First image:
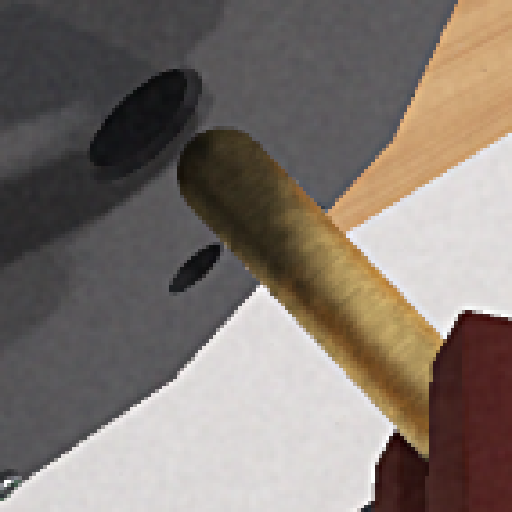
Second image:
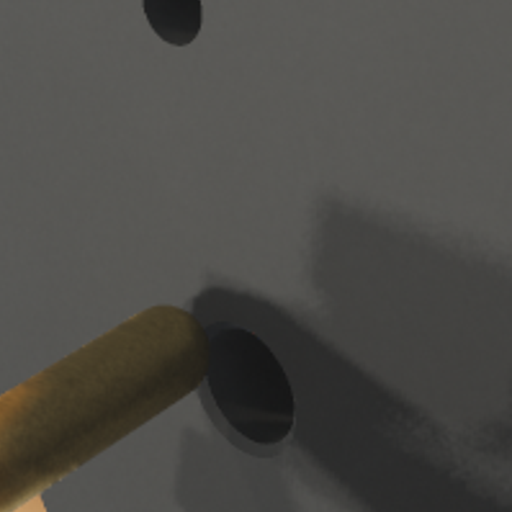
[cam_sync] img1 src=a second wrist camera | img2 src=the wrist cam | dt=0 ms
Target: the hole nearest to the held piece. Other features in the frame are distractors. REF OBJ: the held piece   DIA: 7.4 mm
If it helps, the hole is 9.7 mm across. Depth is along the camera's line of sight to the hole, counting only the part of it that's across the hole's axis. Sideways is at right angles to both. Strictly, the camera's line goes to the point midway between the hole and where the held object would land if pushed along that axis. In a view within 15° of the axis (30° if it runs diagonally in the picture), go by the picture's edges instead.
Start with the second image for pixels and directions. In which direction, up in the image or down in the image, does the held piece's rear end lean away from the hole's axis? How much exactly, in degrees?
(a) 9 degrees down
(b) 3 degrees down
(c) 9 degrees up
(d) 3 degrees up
b

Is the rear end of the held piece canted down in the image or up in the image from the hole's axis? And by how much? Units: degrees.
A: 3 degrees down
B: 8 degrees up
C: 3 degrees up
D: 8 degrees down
A

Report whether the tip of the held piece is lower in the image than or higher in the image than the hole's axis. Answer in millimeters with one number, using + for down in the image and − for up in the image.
-5.5

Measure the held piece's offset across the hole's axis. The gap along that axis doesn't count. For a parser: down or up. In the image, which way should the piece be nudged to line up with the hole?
down
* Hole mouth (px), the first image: (144, 125)
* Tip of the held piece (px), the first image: (194, 143)
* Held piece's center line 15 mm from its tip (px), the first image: (321, 278)
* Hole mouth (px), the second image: (242, 389)
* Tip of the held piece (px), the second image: (194, 333)
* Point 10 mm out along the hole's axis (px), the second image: (156, 438)
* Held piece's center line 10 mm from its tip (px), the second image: (110, 386)
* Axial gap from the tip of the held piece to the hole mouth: 1.5 mm
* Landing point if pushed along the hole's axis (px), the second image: (207, 326)
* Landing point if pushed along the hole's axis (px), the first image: (181, 129)

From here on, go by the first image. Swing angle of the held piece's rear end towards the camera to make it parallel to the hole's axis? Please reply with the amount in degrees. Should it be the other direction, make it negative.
-3

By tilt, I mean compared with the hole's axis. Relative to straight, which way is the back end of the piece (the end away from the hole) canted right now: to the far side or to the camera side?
Camera side
